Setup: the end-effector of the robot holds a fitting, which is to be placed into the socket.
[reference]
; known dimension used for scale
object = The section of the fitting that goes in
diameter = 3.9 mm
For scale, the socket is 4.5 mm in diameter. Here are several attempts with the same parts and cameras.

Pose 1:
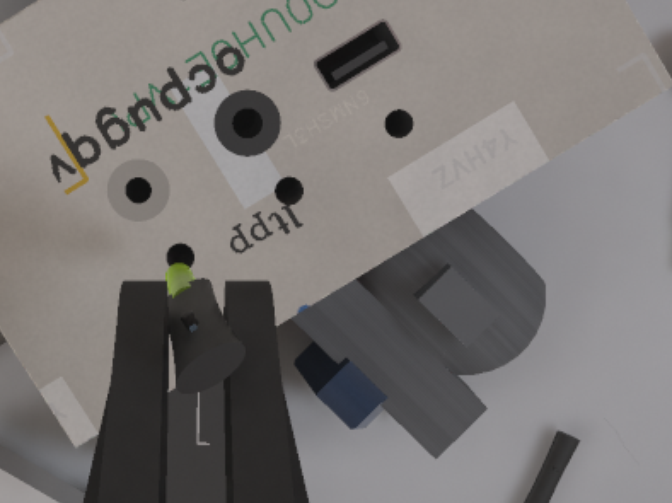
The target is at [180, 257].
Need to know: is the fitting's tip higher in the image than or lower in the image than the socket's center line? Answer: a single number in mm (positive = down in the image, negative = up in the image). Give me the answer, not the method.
0.2
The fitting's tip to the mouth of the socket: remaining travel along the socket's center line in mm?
Hard to tell from nearly end-on: about 8 to 22 mm. A look from the side would help.

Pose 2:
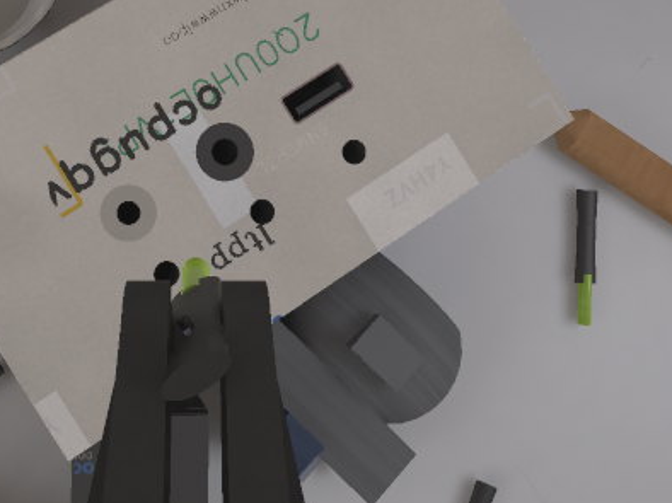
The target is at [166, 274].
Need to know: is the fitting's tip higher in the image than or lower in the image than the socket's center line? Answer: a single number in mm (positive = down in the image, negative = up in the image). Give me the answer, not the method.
-2.8
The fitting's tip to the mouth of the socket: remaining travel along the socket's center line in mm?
Hard to tell from nearly end-on: about 22 to 38 mm. A look from the side would help.

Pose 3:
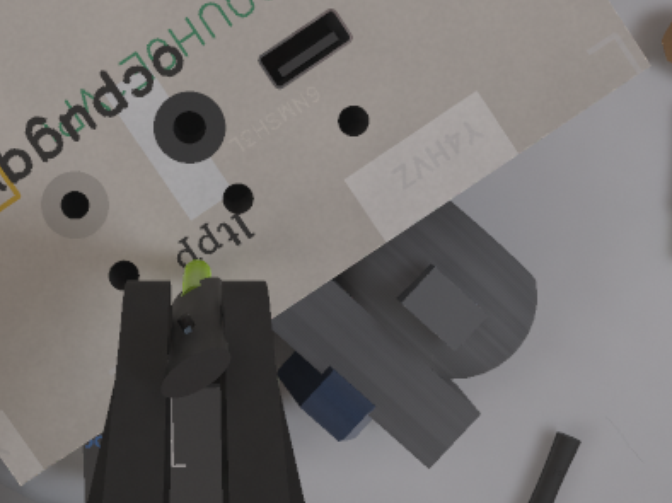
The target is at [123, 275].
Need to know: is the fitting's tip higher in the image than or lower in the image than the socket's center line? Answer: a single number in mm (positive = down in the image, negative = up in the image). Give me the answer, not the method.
-0.7
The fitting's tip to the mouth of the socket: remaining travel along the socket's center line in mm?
Hard to tell from nearly end-on: about 0 to 11 mm. A look from the side would help.

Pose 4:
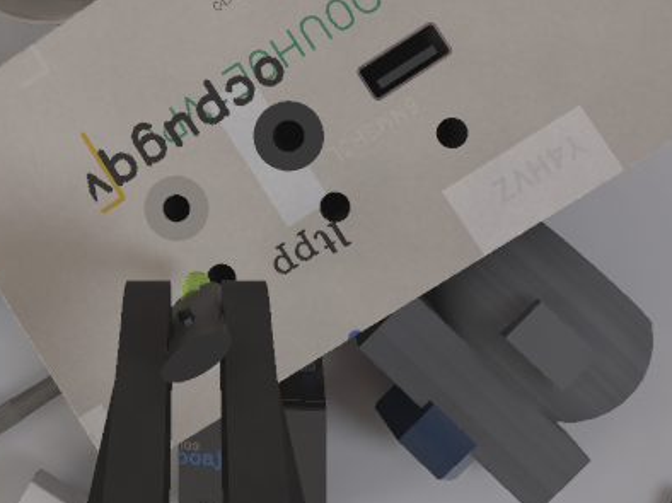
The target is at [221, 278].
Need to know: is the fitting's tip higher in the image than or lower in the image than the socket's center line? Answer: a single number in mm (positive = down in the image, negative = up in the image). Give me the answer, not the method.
-0.1
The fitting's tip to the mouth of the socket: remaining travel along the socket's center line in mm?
Hard to tell from nearly end-on: about 2 to 16 mm. A look from the side would help.

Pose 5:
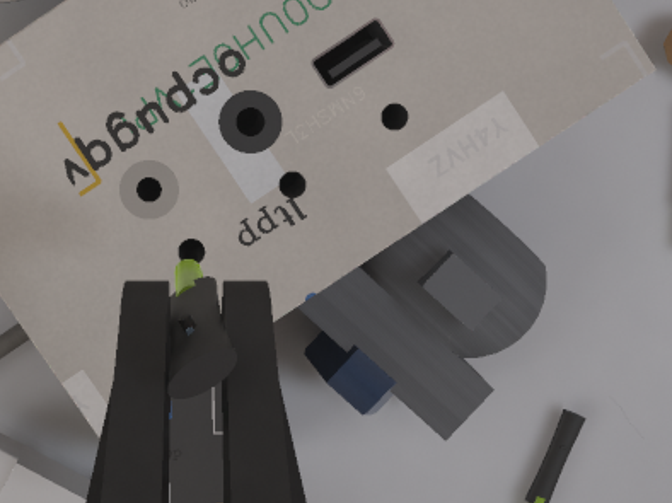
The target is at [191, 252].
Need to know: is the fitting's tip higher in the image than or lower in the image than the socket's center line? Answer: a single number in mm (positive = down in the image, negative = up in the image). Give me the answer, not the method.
-1.0
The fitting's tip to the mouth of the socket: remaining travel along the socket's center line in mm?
Hard to tell from nearly end-on: about 14 to 30 mm. A look from the side would help.

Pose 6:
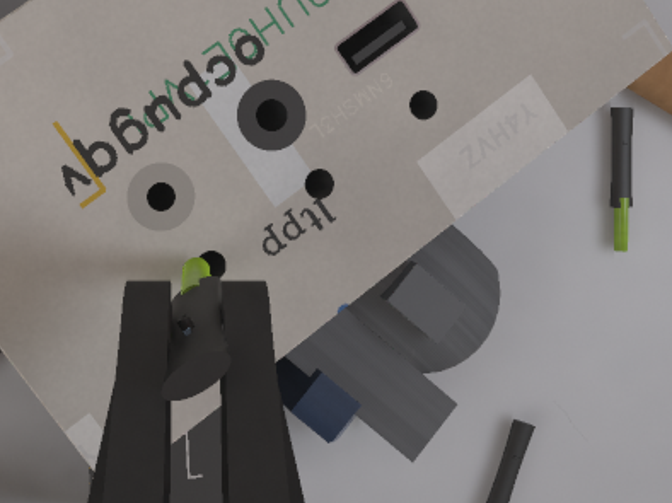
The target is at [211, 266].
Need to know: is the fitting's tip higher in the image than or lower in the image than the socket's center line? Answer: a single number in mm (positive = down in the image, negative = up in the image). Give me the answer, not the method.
0.5
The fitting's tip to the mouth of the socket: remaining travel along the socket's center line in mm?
Hard to tell from nearly end-on: about 0 to 10 mm. A look from the side would help.
